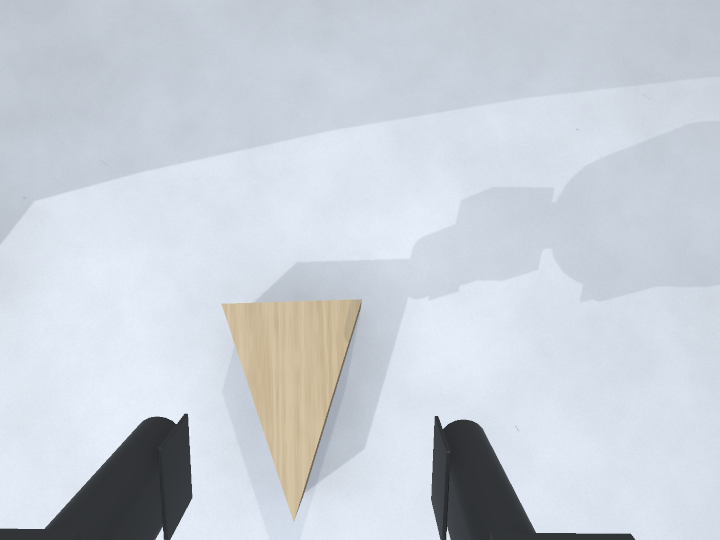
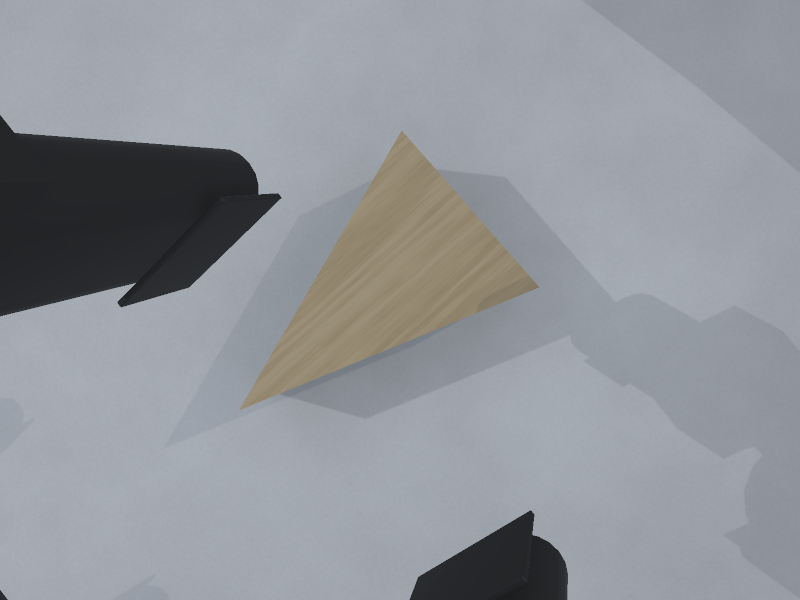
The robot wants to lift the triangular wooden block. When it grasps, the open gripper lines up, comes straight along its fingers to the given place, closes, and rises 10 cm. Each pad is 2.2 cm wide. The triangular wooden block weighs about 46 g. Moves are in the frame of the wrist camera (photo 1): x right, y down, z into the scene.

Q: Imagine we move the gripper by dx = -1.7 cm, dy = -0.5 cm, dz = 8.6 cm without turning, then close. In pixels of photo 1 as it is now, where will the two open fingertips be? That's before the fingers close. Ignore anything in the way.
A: (223, 364) and (361, 365)

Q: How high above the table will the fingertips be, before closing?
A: 1.6 cm

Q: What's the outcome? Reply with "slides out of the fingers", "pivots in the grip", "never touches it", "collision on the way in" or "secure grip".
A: secure grip

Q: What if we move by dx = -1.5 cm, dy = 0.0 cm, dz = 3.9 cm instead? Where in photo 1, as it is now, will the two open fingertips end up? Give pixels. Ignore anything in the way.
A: (186, 409) and (366, 410)

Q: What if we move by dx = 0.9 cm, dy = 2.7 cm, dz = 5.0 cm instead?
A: (269, 479) and (436, 480)

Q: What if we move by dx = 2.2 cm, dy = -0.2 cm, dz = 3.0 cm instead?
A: (300, 412) and (492, 414)

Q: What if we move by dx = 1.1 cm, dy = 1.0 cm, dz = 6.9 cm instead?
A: (283, 412) and (434, 414)

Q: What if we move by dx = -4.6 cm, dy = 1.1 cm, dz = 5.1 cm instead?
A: (108, 431) and (276, 432)

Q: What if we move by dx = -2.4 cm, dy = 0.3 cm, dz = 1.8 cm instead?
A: (127, 441) and (336, 443)

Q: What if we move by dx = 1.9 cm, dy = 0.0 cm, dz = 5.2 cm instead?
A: (299, 397) and (465, 399)
